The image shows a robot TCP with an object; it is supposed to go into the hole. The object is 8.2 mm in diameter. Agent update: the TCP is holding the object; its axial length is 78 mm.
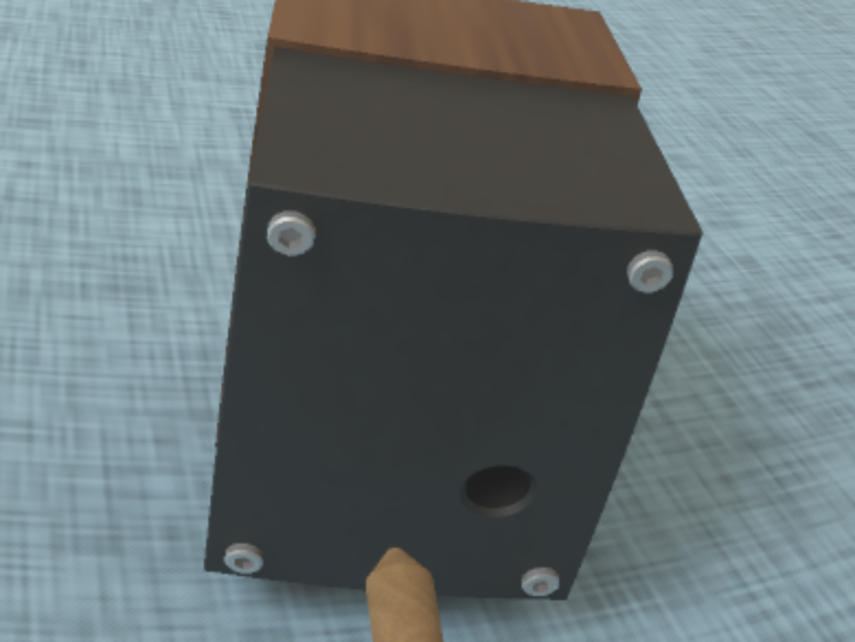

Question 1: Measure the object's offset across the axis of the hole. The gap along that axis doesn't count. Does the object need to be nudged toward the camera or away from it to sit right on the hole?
Away from it

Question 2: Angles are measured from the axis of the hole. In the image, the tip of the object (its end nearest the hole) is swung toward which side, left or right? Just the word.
left

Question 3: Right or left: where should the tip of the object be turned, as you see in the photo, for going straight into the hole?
right
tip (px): [394, 552]
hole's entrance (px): [498, 491]
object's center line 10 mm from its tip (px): [403, 614]
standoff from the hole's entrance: 10.5 mm
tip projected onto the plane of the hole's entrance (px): [392, 495]
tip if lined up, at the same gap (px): [507, 547]
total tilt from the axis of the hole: 6°
